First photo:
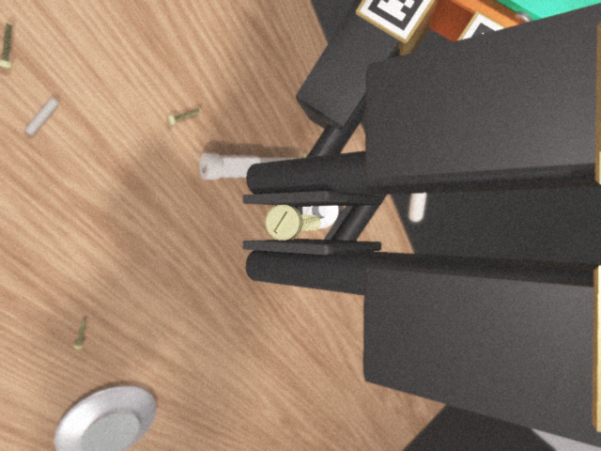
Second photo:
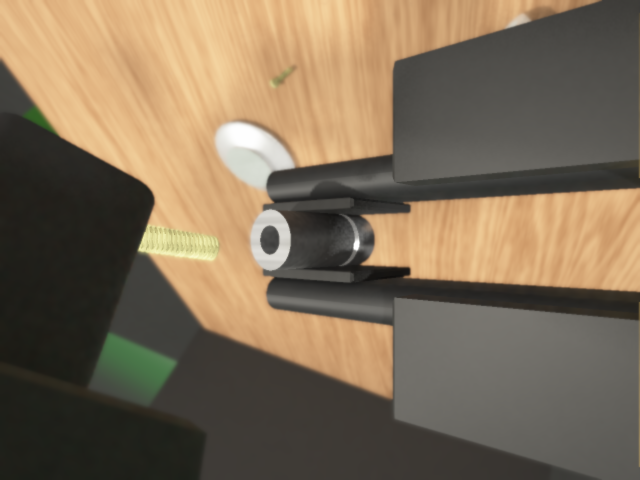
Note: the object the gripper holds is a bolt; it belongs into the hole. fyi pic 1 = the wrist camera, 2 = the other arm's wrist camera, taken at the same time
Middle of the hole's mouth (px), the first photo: (320, 210)
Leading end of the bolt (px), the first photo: (314, 222)
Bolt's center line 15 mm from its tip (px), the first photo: (296, 222)
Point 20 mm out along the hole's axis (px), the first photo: (309, 212)
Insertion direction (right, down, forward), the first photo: [0.17, -0.06, 0.98]
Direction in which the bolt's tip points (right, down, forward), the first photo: [0.30, 0.00, 0.95]
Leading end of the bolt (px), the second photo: (213, 248)
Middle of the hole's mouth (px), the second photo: (269, 240)
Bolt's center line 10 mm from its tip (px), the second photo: (152, 239)
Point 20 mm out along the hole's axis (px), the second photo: (158, 240)
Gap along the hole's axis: 9.3 mm
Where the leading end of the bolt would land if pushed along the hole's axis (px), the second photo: (258, 247)
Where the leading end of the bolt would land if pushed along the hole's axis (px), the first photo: (318, 221)
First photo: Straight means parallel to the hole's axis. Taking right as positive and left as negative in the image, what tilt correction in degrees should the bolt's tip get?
-8°
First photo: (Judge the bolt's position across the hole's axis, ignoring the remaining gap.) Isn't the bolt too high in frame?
No
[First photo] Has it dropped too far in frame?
Yes
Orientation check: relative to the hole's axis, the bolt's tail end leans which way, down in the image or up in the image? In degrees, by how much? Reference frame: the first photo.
Up, 3°
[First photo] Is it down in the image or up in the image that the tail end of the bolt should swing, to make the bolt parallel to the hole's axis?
Down
